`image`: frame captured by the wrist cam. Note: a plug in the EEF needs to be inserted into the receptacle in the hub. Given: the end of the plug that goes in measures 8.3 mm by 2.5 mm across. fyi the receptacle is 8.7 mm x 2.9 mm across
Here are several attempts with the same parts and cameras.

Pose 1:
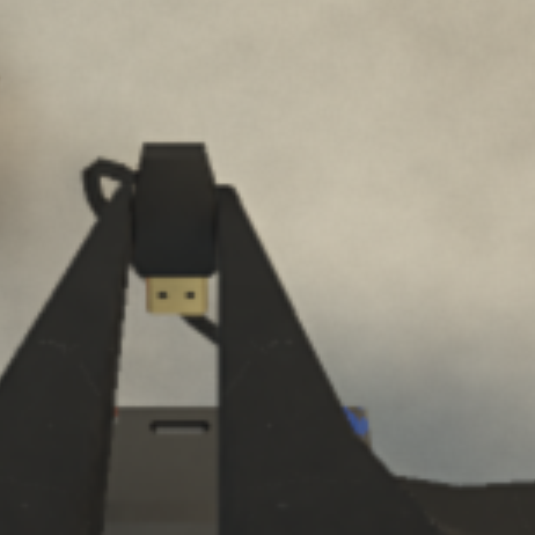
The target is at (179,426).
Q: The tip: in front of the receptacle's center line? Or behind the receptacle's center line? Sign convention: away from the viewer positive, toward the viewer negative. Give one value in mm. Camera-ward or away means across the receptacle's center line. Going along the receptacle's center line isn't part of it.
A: 0.0
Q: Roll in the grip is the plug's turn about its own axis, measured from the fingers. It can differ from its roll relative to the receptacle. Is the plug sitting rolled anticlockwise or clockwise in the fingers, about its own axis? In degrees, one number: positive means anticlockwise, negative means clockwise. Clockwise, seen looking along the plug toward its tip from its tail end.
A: 0
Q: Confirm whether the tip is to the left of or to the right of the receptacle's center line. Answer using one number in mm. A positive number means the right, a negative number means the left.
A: 0.0

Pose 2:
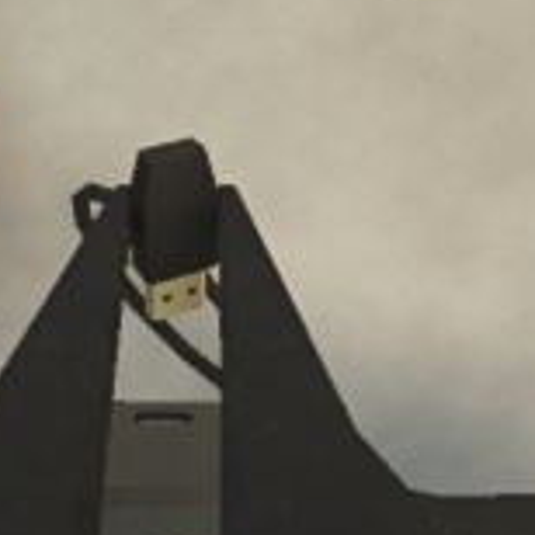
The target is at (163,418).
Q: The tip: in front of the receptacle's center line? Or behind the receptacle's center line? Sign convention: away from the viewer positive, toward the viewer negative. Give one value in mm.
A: -3.6
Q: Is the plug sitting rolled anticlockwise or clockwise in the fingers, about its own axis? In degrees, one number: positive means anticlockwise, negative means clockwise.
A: 27
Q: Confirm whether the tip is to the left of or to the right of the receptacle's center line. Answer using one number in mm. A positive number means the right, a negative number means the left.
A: 1.8

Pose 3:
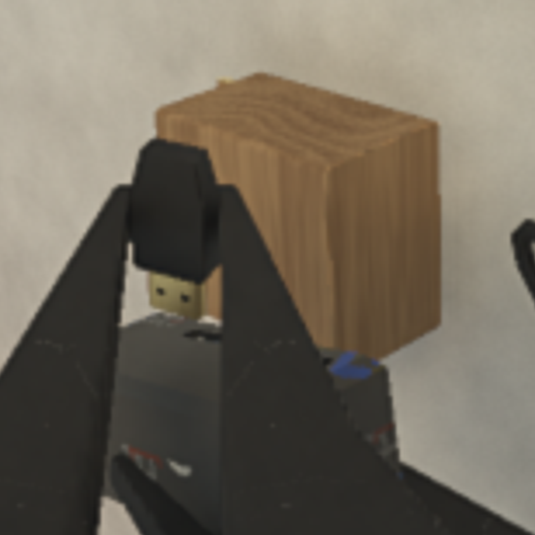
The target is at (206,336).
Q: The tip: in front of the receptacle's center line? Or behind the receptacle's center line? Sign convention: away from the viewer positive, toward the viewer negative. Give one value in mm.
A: -2.4
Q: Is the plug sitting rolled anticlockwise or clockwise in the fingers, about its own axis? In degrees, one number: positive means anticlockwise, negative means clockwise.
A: -25
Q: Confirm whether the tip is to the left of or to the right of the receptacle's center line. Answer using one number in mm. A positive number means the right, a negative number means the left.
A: -3.3

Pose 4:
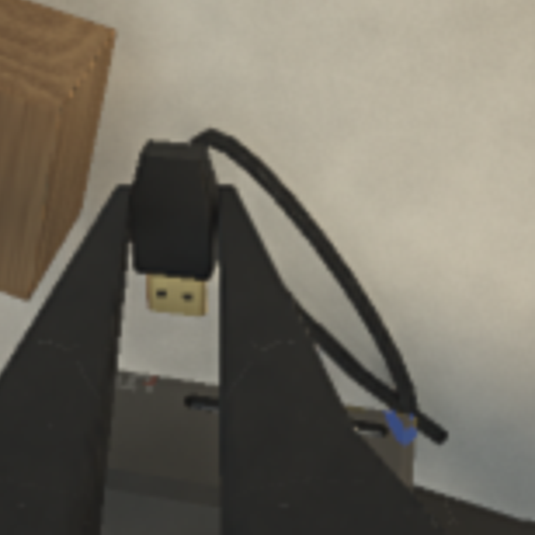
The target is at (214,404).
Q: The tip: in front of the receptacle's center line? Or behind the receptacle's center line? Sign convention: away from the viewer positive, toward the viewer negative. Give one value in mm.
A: 4.9
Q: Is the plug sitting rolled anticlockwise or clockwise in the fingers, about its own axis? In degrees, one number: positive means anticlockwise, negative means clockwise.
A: -12
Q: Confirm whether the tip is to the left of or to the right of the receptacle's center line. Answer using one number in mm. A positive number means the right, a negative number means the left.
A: -5.6

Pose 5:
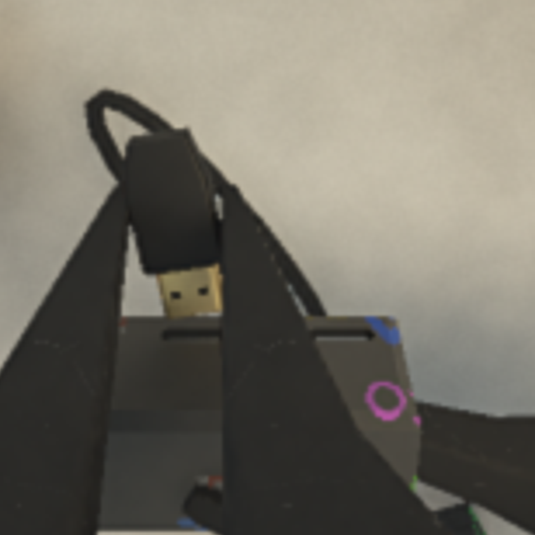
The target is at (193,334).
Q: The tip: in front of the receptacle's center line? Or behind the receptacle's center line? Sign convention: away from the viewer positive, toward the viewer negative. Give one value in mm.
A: 2.3
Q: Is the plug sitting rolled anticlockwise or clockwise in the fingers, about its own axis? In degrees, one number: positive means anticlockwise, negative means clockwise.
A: -4
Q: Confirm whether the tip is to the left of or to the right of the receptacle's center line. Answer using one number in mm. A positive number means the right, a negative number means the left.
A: 0.3

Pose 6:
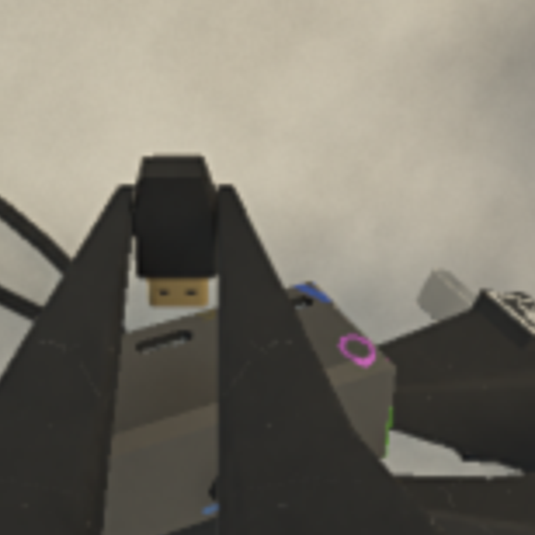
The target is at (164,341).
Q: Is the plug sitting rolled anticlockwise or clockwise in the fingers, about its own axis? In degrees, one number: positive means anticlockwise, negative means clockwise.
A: 0
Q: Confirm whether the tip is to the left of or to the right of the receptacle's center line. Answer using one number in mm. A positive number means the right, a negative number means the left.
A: 2.1

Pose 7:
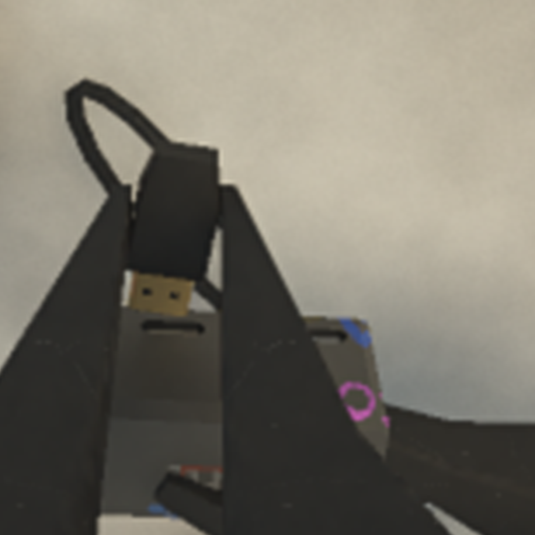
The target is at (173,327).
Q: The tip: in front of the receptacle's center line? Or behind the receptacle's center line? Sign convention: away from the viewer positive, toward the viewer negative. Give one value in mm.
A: 1.0
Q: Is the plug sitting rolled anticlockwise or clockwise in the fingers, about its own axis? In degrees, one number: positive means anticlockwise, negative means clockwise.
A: 0
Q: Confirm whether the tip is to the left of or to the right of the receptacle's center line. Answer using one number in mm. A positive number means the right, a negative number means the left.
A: -2.2

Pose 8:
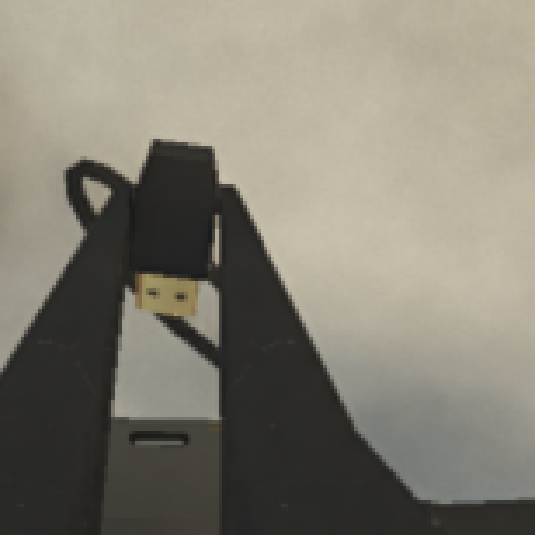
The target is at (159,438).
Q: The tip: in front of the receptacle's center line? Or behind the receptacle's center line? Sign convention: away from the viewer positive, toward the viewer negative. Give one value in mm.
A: 4.1
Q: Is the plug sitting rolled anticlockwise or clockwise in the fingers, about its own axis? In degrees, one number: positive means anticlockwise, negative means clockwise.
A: -5
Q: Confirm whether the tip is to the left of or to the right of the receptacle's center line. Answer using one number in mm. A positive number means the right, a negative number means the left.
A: 0.8
